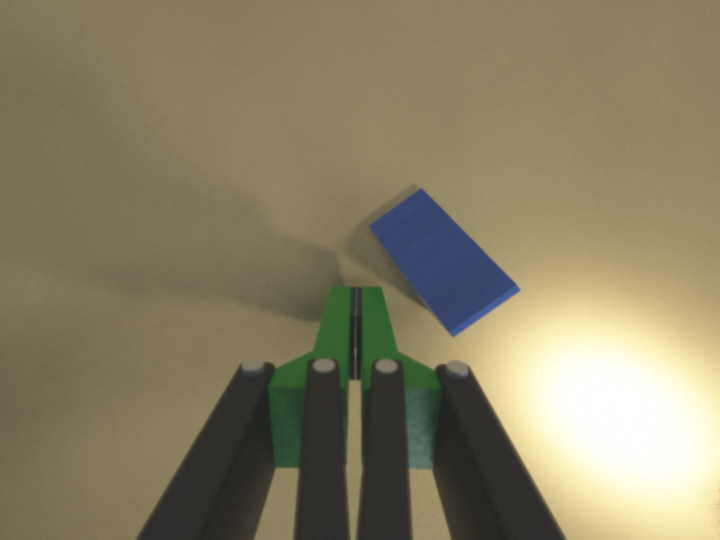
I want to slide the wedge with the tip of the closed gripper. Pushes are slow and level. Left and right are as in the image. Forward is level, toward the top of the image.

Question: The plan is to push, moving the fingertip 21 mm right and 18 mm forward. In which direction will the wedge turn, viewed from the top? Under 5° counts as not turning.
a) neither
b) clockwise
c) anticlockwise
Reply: b

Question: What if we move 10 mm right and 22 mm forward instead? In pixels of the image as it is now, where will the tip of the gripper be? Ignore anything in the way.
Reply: (386, 251)

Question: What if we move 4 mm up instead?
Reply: (355, 319)
